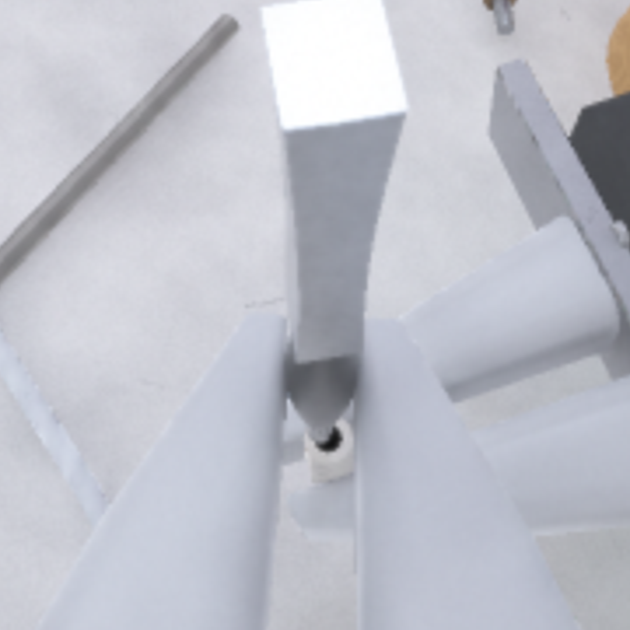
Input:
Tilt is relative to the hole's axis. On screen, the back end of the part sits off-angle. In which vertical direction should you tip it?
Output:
Up
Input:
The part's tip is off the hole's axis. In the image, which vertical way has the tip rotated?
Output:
Up
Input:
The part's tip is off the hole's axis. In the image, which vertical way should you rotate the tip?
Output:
Down
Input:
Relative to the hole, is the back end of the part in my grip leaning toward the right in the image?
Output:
Yes
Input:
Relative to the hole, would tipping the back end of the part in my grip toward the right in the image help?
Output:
No
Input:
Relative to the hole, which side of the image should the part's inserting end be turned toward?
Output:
Right
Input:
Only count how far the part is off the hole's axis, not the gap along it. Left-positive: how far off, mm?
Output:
1.1 mm
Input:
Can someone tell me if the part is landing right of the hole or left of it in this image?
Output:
It's landing left of it.
